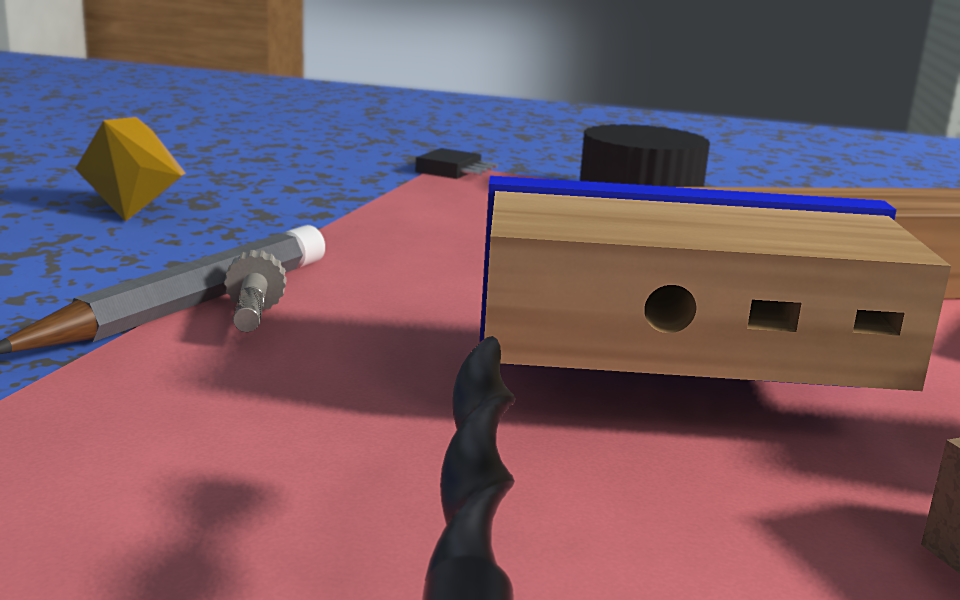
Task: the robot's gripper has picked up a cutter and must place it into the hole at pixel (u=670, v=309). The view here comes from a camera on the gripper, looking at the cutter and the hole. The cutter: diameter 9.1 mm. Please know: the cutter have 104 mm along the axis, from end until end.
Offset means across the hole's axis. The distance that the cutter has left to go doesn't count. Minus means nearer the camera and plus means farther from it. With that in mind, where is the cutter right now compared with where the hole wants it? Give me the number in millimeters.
-7.7 mm
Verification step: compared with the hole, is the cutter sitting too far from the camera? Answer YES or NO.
NO
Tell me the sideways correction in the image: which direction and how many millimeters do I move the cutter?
Right, 31.6 mm
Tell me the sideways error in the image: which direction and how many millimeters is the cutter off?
Left, 31.6 mm
